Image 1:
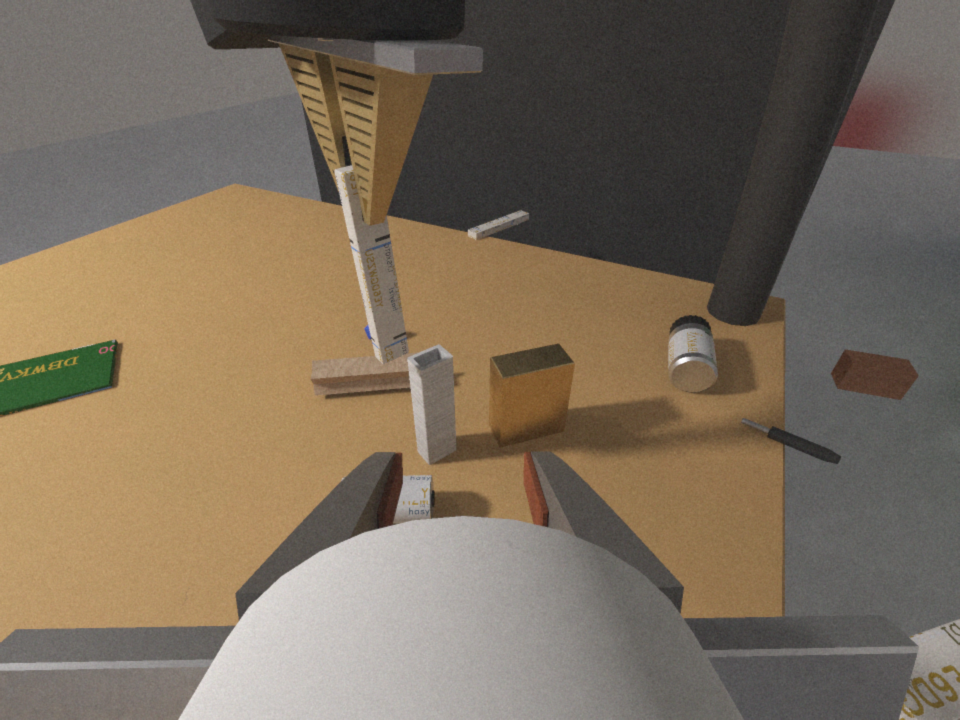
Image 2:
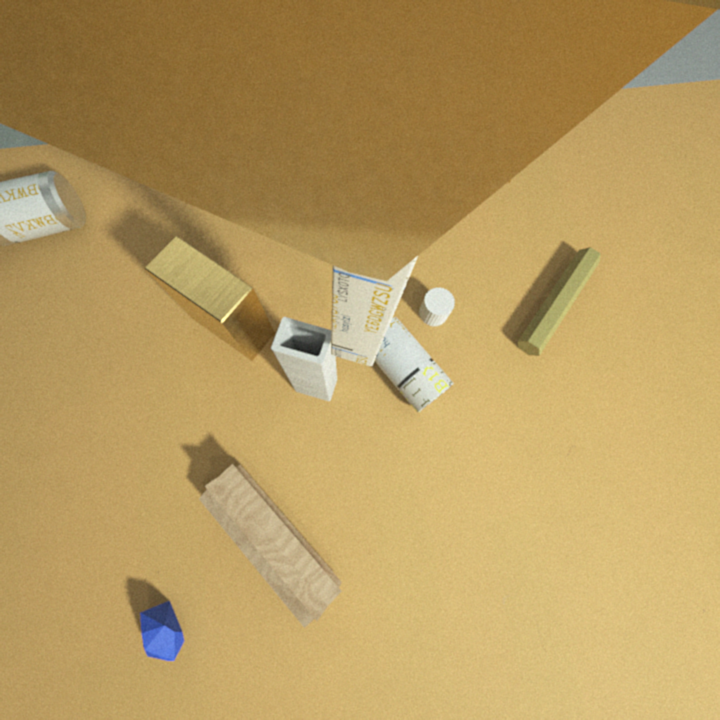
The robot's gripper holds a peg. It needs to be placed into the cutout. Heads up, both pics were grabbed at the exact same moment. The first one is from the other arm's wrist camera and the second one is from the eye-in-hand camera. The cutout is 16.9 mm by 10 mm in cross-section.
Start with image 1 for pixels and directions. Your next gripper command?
Tilt the peg's upper end 2° right, pivoting on its lower end. Shift the peg 20 mm right and 9 mm away from the camera. Then guide it straight in.
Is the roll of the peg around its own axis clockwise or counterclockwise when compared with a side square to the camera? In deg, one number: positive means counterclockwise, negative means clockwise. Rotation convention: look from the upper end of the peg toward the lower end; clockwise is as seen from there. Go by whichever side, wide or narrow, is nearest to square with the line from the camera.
24
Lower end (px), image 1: (392, 355)
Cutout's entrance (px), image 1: (430, 357)
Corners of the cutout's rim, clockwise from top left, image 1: (412, 358), (437, 347), (447, 356), (422, 367)
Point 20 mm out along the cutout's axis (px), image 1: (427, 327)
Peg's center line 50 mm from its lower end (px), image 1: (376, 269)
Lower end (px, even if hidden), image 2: (354, 349)
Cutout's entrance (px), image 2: (302, 340)
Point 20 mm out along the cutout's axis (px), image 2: (296, 320)
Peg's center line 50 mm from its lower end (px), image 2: (367, 288)
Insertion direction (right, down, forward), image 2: [-0.04, 0.29, 0.96]
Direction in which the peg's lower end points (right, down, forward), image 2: [-0.08, 0.27, 0.96]
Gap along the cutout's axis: 10 mm
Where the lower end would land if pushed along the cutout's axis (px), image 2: (353, 358)
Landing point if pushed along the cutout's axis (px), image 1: (394, 370)
